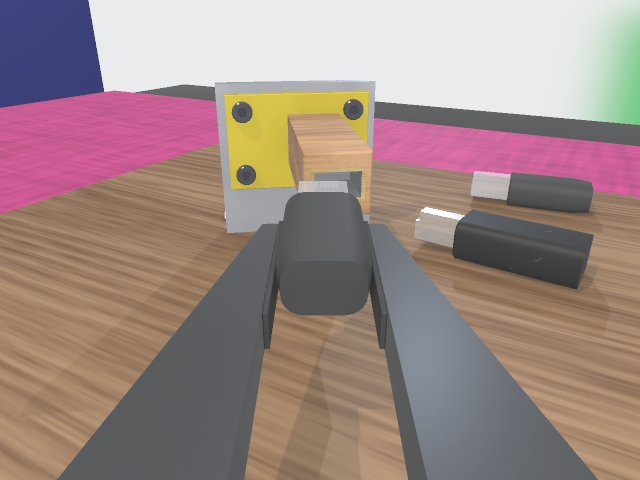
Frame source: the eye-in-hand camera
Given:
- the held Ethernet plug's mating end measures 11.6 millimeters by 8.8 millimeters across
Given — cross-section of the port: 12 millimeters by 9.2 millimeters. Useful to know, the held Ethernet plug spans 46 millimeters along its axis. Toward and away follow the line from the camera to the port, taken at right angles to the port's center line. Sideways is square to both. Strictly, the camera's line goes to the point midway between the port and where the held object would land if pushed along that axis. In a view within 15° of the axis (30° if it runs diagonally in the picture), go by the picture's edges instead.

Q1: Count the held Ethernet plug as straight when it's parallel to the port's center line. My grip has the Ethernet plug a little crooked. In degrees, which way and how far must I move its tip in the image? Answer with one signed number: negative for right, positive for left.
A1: 7.3°
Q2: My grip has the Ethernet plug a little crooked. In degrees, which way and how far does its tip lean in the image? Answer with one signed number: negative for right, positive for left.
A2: -7.3°
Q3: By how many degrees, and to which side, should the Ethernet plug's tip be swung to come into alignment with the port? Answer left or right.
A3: 7.3 degrees, left
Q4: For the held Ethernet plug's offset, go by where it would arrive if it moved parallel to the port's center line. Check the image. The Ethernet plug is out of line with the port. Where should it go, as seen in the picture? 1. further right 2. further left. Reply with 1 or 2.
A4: 1
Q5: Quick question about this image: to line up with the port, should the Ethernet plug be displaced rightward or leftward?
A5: It should be displaced rightward.
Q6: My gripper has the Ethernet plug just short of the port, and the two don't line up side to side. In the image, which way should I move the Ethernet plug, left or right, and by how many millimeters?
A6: Right, 4 mm
